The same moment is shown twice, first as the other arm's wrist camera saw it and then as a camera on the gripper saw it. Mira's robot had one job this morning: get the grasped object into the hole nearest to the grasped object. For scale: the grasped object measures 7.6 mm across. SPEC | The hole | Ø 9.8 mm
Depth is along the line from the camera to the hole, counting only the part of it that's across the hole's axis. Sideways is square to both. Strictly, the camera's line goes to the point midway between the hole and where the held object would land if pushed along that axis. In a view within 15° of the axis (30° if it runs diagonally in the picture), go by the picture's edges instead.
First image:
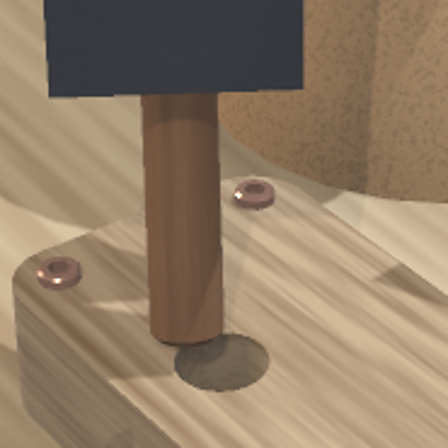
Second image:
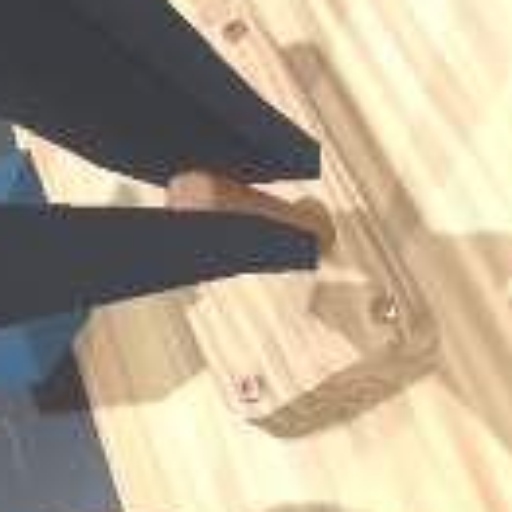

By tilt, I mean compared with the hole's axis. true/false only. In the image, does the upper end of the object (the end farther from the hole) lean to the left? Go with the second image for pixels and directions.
true
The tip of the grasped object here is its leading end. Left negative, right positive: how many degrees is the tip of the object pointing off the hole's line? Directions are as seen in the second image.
11°
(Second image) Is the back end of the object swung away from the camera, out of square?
No
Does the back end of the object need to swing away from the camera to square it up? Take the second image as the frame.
Yes
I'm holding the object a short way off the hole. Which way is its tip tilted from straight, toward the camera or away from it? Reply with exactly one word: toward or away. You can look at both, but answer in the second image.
away
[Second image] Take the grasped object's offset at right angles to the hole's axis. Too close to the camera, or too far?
Too close.
